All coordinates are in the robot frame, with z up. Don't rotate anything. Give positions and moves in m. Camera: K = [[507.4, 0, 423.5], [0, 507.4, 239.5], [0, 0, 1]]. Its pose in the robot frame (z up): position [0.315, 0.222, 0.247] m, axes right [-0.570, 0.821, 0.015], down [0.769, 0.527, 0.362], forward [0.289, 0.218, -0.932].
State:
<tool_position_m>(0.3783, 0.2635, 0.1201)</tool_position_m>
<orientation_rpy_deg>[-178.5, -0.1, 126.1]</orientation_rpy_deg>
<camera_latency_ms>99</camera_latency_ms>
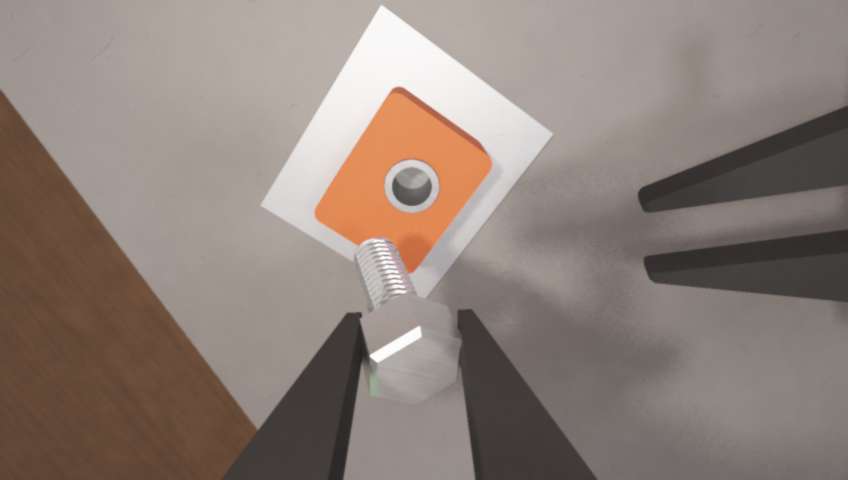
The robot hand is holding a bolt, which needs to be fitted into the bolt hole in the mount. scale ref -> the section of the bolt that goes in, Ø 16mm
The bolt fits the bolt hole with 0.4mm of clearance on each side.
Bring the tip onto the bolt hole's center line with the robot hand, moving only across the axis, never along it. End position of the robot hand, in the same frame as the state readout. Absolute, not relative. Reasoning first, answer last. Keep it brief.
Now at (0.3783, 0.2635, 0.1201)
Move by (-0.0176, 0.0030, 0.0000)
x: 0.3783 - 0.0176 = 0.3607
y: 0.2635 + 0.0030 = 0.2665
z: 0.1201 + 0.0000 = 0.1201
=> (0.3607, 0.2665, 0.1201)
